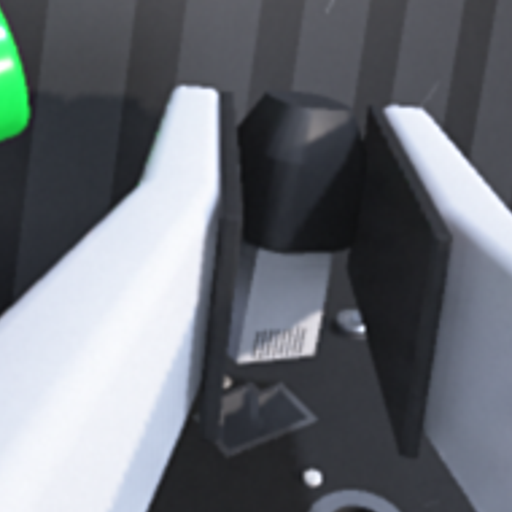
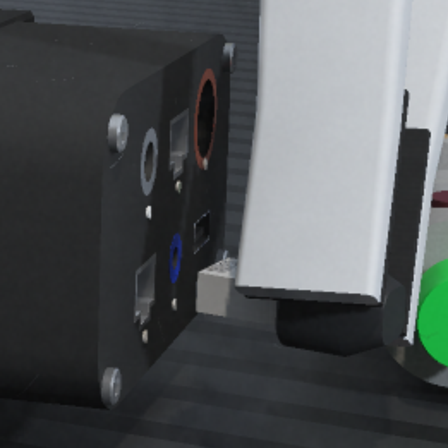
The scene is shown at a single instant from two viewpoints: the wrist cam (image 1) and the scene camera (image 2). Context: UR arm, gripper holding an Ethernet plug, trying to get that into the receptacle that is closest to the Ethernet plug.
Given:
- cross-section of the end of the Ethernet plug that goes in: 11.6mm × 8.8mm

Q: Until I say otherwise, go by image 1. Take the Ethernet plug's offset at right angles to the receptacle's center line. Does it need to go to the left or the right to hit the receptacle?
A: left

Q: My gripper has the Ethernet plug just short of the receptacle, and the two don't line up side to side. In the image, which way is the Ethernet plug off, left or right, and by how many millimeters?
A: Right, 0.8 mm

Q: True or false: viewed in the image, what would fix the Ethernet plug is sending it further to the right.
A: False

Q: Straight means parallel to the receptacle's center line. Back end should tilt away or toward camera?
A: toward

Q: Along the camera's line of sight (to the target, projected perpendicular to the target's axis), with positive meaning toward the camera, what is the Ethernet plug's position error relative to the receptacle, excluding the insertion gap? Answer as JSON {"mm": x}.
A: {"mm": 1.3}

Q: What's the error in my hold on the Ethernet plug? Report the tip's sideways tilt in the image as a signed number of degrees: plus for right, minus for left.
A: -11°
